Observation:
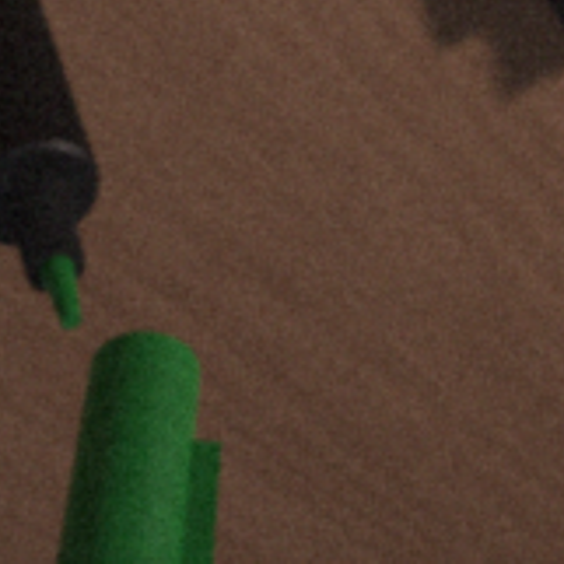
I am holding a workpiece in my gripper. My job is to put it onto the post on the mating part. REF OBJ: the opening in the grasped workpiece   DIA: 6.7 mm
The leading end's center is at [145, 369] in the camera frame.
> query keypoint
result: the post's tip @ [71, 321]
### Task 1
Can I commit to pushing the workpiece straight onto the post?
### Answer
No. Swing the workpiece's tail end 20.0° to the right and 4.0° away from the viewer, pivoting on its leading end. Move the workpiece 4.8 mm to the left and 1.6 mm toward the viewer. Then push it straight on.
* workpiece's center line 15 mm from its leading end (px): [124, 524]
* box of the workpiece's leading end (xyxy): [89, 328, 200, 409]
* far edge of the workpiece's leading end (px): [155, 408]
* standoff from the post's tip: 6.6 mm
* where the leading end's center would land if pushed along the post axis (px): [126, 313]
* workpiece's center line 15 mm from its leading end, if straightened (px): [192, 514]
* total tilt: 20.4°
